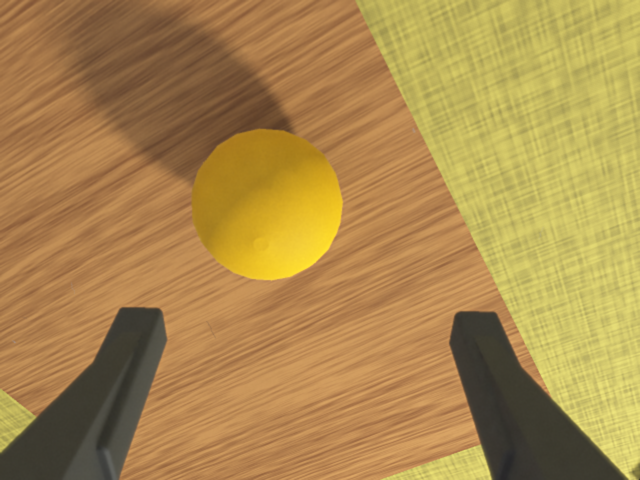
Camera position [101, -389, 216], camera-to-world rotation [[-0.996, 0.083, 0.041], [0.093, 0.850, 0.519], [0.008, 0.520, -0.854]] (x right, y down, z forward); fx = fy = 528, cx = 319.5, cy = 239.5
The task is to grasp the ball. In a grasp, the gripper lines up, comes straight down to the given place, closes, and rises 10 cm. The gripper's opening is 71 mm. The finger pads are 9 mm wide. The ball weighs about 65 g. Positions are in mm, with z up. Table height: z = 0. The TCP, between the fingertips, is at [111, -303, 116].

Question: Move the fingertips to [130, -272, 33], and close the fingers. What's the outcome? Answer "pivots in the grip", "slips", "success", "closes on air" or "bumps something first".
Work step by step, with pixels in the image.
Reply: Open fingertips: [187, 255] and [358, 257]
Their height above the table: 33 mm
Way in: clear.
The fingers overlap it by 20 mm from their tips.
They meet a corner or a slope.
That's too steep for friction to hold.
Answer: slips

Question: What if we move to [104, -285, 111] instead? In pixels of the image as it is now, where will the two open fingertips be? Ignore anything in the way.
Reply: [211, 363] and [469, 365]

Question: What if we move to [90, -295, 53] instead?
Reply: [272, 223] and [472, 226]

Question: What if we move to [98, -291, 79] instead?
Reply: [242, 274] and [464, 277]

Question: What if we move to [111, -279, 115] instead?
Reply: [188, 391] and [447, 393]

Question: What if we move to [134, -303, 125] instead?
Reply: [60, 359] and [363, 362]

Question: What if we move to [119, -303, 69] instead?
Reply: [175, 231] and [394, 234]
